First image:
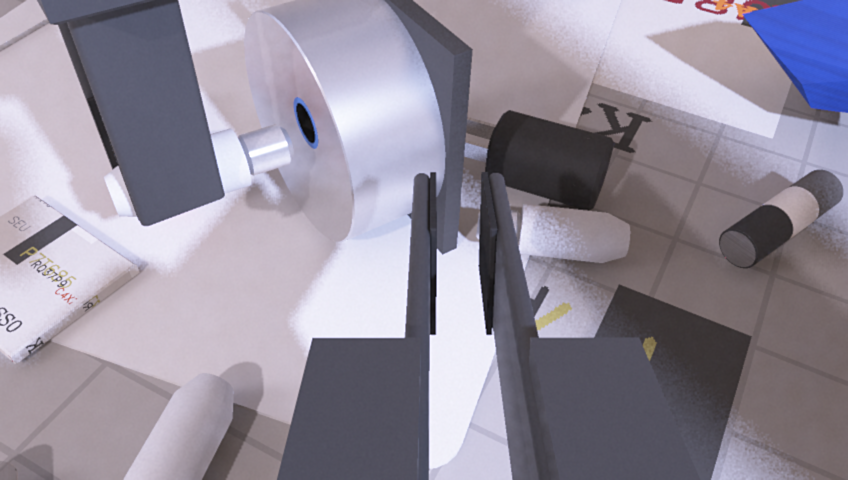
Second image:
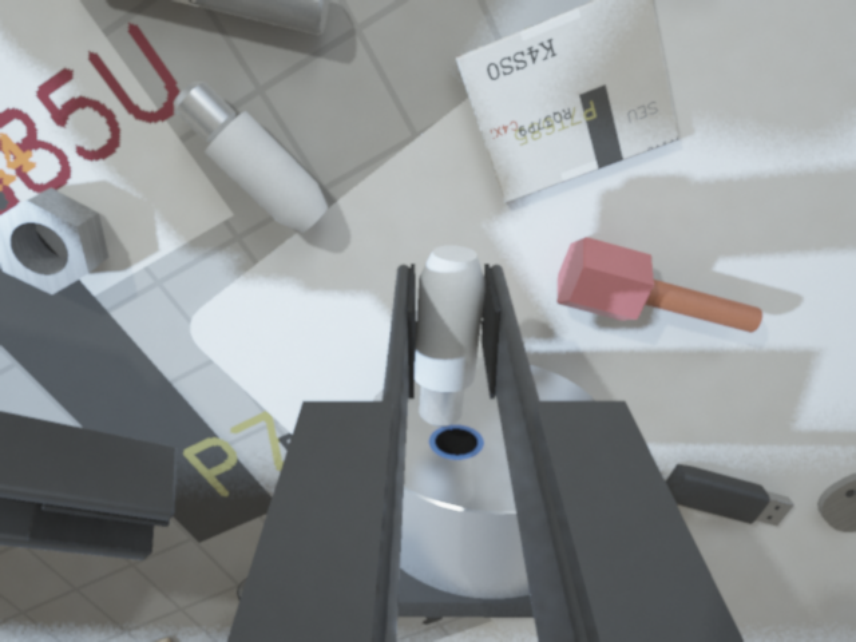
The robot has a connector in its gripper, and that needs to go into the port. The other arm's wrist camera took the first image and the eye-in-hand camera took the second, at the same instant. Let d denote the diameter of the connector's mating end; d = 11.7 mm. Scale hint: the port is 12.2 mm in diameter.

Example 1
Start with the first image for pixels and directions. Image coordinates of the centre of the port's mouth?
x=305, y=123

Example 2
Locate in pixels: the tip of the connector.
x=288, y=142

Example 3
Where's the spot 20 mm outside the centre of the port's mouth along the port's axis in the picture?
x=240, y=146

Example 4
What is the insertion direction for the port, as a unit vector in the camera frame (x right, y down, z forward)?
[0.84, -0.38, 0.39]

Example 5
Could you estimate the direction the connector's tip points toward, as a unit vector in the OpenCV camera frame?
[0.87, -0.34, 0.36]

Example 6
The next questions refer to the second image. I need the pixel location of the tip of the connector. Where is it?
x=440, y=417

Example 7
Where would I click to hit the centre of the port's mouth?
x=456, y=441

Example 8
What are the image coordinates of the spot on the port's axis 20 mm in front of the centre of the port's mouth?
x=458, y=381

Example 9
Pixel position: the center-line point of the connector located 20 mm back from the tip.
x=445, y=355

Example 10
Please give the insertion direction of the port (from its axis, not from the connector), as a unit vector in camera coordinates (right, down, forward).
[0.00, 0.89, 0.46]

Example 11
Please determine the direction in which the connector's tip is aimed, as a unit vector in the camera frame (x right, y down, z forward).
[-0.06, 0.88, 0.47]

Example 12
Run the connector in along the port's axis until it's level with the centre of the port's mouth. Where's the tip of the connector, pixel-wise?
x=439, y=440

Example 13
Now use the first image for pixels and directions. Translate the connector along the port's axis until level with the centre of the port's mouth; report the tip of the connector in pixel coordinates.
x=313, y=133
